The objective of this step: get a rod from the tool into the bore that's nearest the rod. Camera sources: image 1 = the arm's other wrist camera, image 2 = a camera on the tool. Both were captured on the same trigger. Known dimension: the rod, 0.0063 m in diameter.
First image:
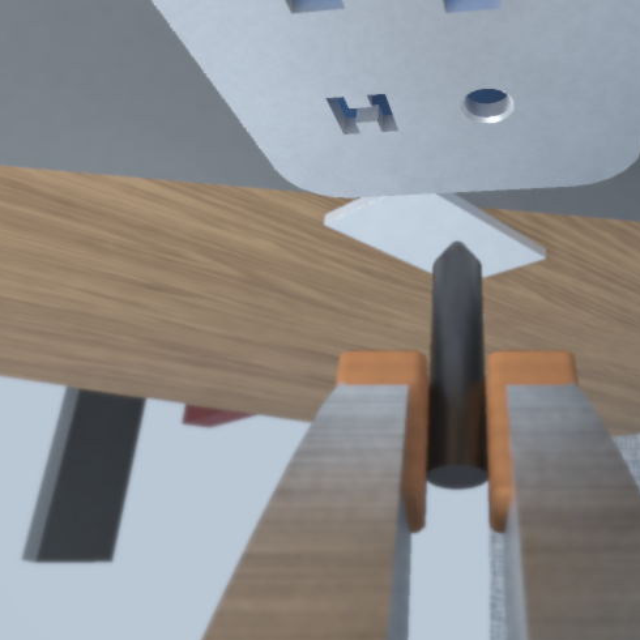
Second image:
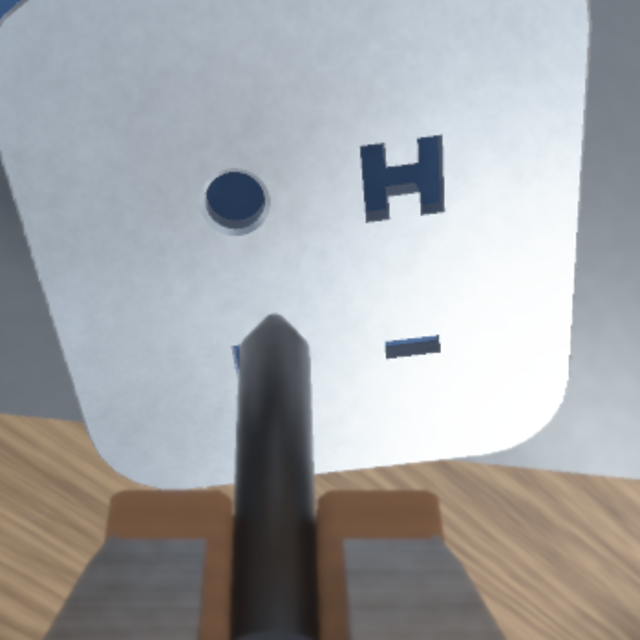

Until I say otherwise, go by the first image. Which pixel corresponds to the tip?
(457, 246)
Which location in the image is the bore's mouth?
(487, 106)
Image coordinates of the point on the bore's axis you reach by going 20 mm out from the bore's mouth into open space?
(487, 226)
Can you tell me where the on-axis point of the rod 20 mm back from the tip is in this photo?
(457, 379)
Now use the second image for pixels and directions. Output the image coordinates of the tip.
(274, 321)
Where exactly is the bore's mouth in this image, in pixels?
(234, 202)
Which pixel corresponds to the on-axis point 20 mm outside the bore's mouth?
(231, 283)
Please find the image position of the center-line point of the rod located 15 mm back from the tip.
(274, 456)
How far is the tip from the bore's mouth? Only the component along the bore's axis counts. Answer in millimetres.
23.9 mm
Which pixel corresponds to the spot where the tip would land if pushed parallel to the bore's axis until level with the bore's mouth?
(270, 218)
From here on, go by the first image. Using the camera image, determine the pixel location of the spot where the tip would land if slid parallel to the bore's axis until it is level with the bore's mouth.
(460, 97)
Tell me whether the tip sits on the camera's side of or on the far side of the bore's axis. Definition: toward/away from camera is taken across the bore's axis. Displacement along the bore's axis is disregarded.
Camera's side
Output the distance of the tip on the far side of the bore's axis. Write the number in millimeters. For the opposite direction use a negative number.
-1.9
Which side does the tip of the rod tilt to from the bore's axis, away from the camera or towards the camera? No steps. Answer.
Away
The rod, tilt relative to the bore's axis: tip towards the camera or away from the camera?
Away
